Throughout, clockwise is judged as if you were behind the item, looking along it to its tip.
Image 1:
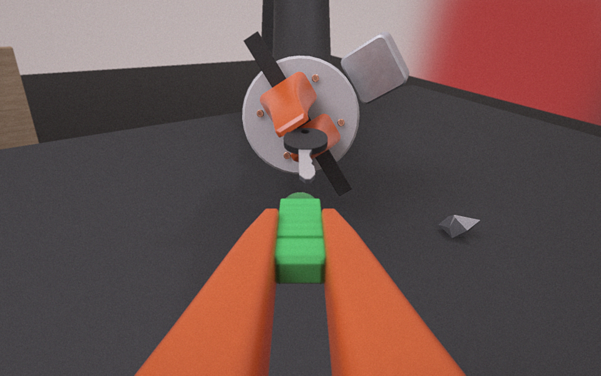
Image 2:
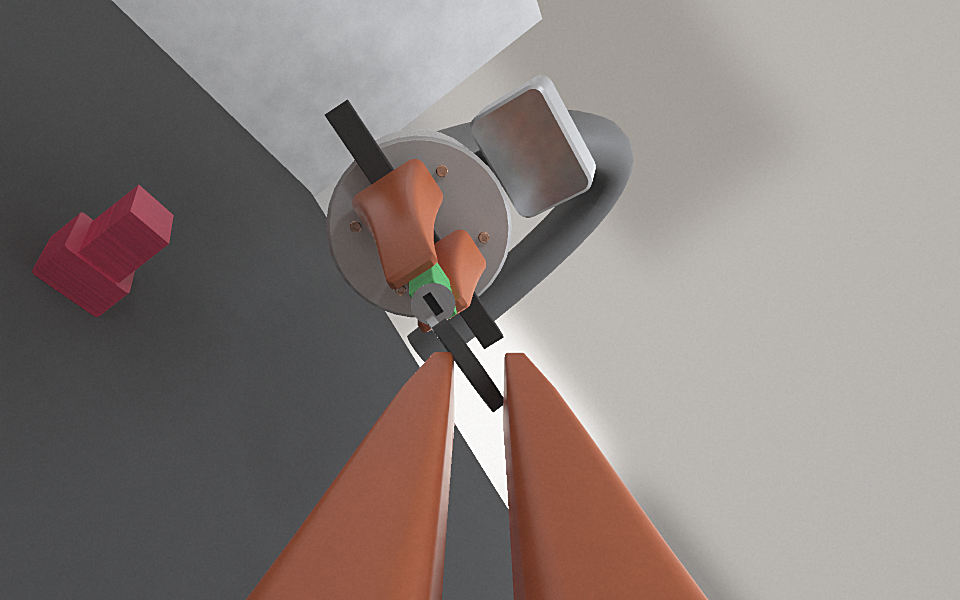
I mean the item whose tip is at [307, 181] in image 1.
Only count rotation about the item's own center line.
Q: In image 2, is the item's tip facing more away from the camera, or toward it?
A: Away
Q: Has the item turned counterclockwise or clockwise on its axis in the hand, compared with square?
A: Counterclockwise
